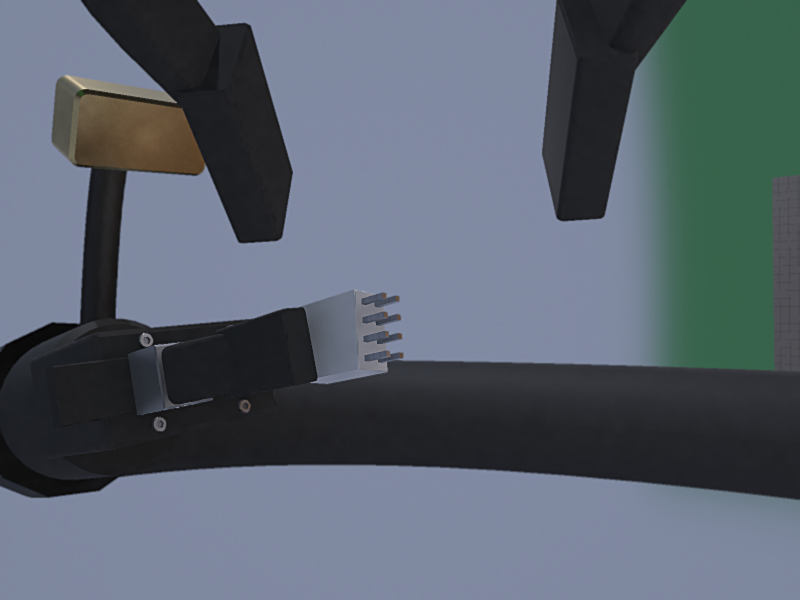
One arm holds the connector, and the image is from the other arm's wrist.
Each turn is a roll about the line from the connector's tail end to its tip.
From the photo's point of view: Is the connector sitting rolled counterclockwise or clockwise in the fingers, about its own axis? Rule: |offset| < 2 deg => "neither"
Clockwise
